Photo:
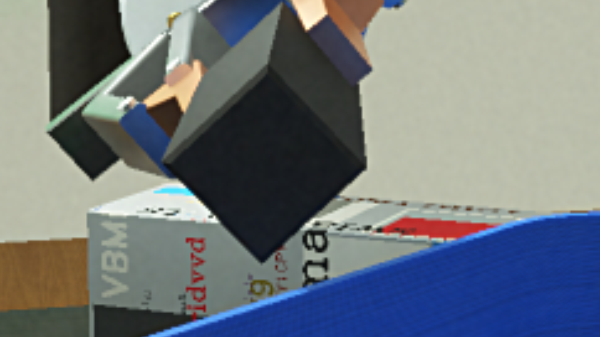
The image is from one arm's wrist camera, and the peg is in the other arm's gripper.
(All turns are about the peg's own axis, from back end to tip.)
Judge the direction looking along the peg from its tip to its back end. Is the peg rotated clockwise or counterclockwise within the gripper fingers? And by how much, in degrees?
Counterclockwise, 4 degrees

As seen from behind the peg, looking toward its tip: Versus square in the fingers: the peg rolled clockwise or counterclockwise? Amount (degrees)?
Clockwise, 4 degrees

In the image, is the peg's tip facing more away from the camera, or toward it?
Toward

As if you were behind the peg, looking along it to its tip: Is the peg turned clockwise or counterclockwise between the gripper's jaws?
Clockwise

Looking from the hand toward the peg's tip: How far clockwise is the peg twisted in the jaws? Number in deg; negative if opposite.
+4
